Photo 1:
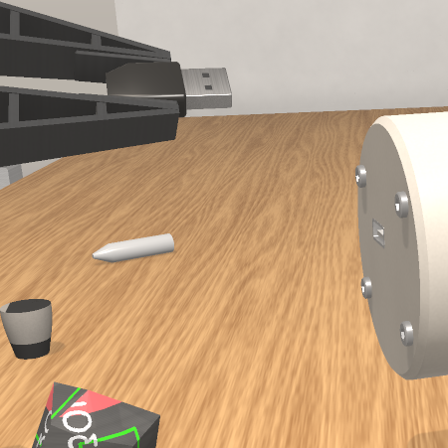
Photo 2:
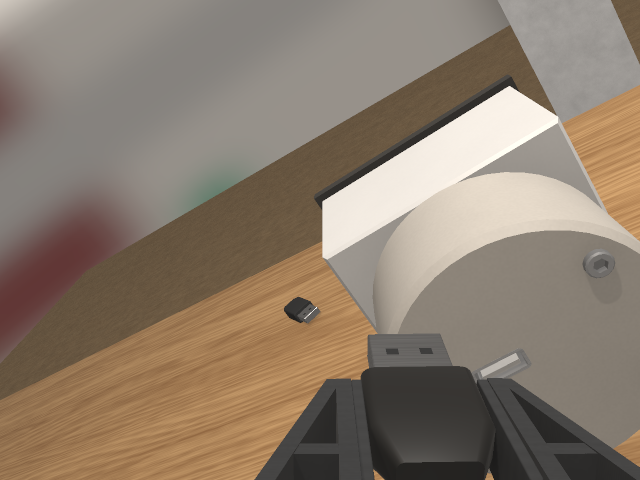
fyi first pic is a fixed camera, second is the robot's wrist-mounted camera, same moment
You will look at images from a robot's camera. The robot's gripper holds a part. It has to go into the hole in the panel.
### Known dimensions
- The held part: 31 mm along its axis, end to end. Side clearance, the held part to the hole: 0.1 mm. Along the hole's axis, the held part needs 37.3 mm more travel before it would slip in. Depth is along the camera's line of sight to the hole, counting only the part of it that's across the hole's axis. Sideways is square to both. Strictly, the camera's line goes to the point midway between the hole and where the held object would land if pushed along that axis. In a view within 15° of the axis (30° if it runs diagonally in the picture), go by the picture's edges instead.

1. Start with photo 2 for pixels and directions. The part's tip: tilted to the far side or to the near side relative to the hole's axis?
far side
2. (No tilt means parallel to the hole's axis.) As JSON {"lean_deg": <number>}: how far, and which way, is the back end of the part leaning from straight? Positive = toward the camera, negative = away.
{"lean_deg": 2}
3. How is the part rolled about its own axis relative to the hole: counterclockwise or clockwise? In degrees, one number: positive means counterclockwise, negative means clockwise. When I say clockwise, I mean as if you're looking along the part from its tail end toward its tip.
-33
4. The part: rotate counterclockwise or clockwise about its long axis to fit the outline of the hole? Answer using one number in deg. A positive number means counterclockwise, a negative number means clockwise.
33
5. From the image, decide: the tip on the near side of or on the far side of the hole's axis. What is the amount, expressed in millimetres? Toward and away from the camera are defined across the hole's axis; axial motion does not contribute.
near side, 39.3 mm
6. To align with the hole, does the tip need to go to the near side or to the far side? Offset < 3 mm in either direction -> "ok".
far side
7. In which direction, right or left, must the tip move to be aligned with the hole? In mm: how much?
right, 16.2 mm
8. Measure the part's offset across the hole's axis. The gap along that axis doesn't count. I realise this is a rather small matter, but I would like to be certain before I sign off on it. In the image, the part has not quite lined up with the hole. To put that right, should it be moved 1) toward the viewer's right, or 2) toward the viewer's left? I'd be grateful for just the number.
1
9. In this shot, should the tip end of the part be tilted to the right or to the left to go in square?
It should be tilted to the right.
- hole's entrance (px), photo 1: (378, 233)
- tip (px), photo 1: (228, 87)
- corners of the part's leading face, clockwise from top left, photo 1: (225, 67), (232, 94), (231, 108), (225, 80)
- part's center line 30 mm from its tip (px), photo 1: (111, 91)
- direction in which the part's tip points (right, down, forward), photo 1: [0.95, -0.09, 0.29]
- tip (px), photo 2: (403, 345)
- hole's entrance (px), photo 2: (501, 369)
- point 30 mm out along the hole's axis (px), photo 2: (541, 459)
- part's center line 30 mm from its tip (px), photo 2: (438, 472)
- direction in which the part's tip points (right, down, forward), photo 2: [-0.01, -0.35, 0.94]
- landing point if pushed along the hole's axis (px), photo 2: (383, 251)
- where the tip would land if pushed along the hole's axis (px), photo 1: (365, 79)
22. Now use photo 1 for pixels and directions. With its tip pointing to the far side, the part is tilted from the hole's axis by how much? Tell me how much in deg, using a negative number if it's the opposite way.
2
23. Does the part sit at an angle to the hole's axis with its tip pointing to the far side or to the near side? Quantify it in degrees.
far side, 2 degrees
